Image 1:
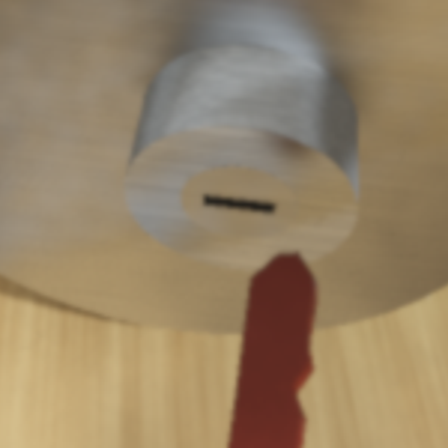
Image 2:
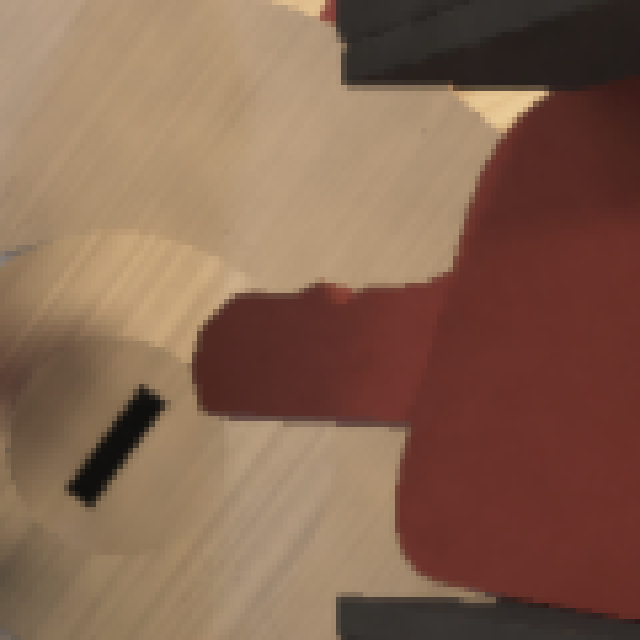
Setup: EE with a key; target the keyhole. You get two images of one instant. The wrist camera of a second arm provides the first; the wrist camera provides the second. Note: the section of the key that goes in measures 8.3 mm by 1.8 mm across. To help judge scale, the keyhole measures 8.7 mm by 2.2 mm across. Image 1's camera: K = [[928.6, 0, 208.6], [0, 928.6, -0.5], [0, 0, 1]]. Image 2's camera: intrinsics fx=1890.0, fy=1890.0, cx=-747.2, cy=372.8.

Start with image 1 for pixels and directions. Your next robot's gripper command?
Roll the key 21.6 degrees clockwise, as seen from its back end. Move the key 6 mm to the left and 1 mm further from the camera. Then slide it straight in.
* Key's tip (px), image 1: (290, 256)
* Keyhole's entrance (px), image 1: (239, 203)
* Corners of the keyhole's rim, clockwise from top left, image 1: (203, 193), (276, 202), (274, 213), (203, 205)
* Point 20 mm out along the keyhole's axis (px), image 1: (220, 361)
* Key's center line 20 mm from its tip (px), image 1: (272, 434)
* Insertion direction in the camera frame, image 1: [0.12, -0.66, 0.74]
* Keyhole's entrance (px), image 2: (116, 446)
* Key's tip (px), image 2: (209, 350)
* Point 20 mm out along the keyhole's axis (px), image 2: (272, 450)
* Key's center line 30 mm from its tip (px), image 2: (514, 341)
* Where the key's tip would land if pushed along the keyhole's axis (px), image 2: (155, 354)
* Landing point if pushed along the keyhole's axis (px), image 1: (293, 203)

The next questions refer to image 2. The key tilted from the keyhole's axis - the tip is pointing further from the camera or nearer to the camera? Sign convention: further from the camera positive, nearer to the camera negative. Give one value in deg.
0.8

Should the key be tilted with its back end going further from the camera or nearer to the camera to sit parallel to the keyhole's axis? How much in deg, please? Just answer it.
Further, 0.8 degrees
